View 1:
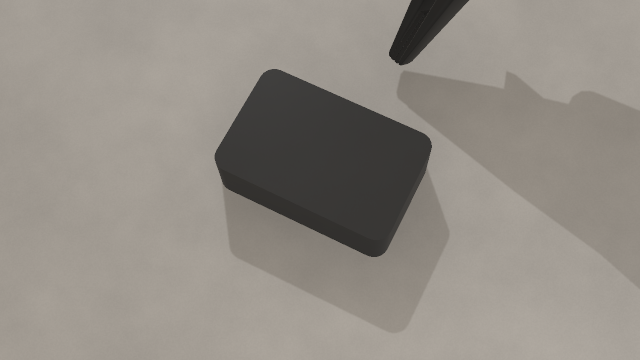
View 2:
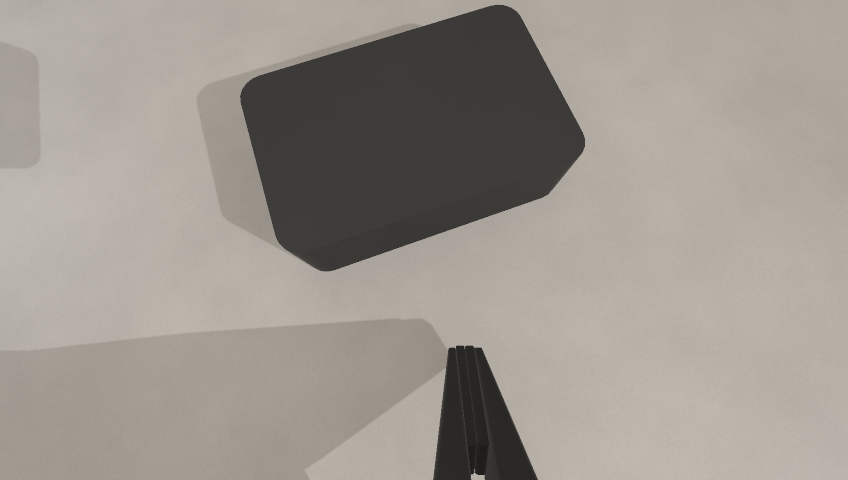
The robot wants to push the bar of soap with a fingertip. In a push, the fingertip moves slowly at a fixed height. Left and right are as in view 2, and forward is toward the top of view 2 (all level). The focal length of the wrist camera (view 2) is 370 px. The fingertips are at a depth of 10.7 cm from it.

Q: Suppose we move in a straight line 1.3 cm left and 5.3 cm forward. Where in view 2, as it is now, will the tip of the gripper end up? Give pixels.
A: [420, 187]

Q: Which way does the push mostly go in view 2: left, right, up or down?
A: up

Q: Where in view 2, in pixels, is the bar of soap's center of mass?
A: [410, 140]

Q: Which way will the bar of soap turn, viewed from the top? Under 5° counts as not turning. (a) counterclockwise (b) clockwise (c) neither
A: c
